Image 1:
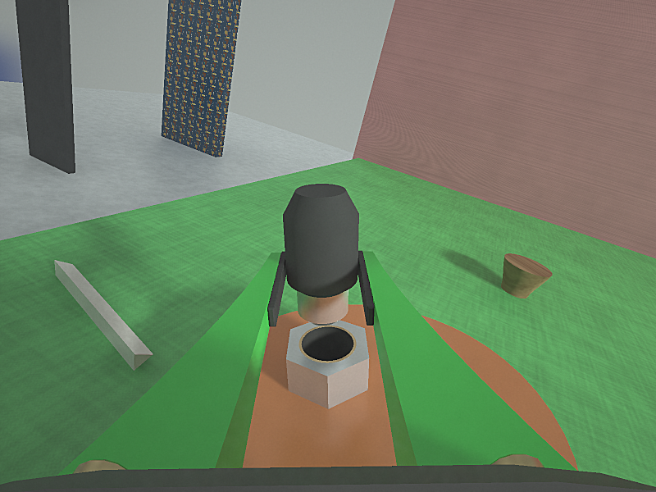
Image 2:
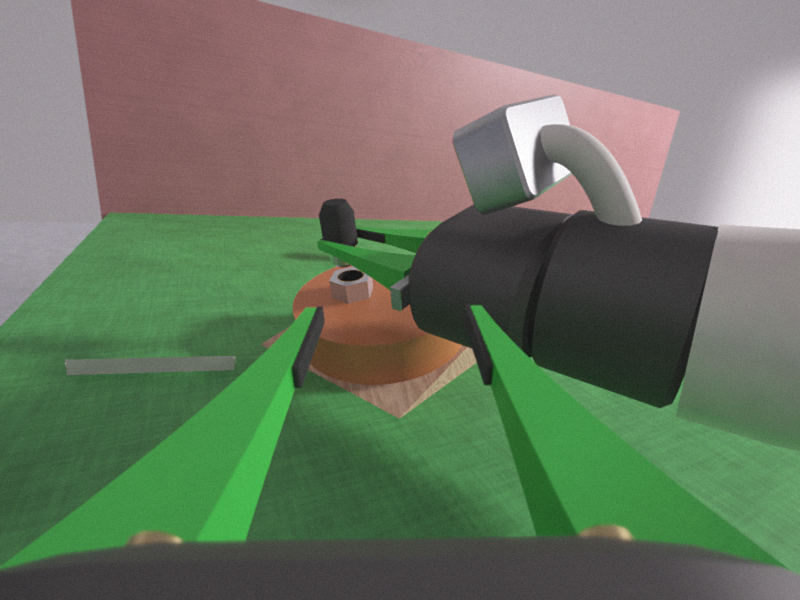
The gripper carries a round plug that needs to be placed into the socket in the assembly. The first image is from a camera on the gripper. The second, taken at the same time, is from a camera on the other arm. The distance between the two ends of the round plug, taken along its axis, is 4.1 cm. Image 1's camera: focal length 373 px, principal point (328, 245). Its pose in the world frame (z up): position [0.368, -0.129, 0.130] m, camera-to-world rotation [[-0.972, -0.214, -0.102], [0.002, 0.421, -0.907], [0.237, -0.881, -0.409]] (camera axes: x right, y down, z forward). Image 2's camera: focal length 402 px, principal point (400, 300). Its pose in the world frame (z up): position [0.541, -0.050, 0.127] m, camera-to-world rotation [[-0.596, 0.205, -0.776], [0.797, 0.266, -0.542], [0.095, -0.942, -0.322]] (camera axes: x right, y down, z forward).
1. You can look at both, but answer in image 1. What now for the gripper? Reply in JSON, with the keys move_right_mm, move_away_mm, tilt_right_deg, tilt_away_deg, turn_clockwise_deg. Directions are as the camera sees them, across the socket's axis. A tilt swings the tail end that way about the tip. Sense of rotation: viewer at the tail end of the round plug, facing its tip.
{"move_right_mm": 1.3, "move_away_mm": -3.5, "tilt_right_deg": 0, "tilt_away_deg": -1, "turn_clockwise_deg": 0}
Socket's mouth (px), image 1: (327, 342)
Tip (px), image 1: (323, 315)
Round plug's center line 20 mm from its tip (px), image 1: (321, 259)
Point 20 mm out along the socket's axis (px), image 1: (326, 289)
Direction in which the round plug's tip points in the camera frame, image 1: [0.01, 0.91, 0.41]
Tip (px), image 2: (343, 263)
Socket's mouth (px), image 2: (350, 275)
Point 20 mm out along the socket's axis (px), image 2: (346, 247)
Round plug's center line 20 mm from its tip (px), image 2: (339, 235)
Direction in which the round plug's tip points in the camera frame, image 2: [0.07, 0.86, 0.50]
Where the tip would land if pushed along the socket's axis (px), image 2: (345, 275)
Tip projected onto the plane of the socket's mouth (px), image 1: (323, 336)
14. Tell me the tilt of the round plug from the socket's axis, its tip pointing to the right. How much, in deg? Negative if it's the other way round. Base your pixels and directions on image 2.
0
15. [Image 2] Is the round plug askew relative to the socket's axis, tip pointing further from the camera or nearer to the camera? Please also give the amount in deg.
1 deg nearer
